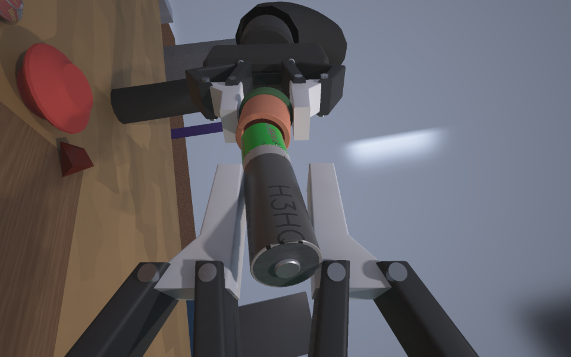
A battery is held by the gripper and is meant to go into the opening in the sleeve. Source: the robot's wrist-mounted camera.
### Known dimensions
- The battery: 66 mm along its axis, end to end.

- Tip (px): x=262, y=141
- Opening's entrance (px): x=263, y=138
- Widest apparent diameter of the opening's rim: 44 px
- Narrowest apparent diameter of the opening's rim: 38 px
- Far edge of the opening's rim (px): x=260, y=156
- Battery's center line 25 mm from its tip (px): x=268, y=174
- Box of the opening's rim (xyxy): [241, 118, 284, 156]
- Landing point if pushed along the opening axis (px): x=263, y=134
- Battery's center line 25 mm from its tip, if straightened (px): x=256, y=177
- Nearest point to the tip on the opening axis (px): x=261, y=146

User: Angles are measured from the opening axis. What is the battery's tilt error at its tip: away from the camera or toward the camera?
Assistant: The tip is off by 4.3° away from the camera.

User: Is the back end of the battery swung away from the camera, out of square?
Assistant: No

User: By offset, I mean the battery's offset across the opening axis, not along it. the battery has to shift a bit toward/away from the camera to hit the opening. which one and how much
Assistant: away, 2 mm

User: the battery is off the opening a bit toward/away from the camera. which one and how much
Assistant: toward, 2 mm
